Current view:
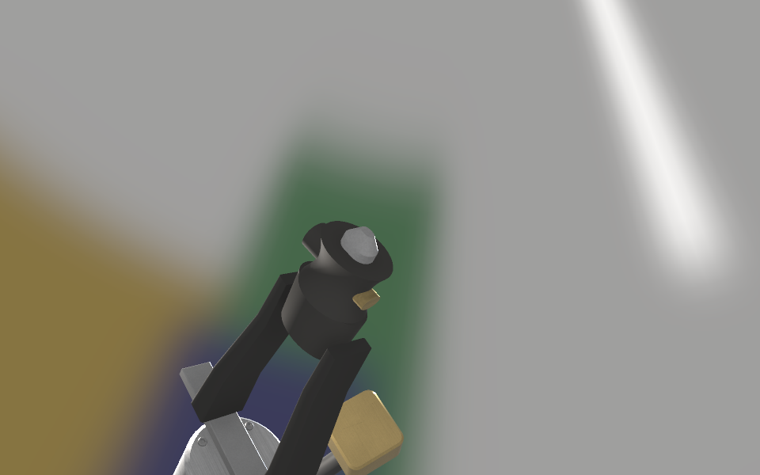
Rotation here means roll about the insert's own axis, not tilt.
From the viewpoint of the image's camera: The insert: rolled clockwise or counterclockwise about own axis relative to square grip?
Counterclockwise

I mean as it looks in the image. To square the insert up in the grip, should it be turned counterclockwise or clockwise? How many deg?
9 degrees clockwise

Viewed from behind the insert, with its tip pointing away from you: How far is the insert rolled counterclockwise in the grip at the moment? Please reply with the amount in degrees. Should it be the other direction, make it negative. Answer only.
-9
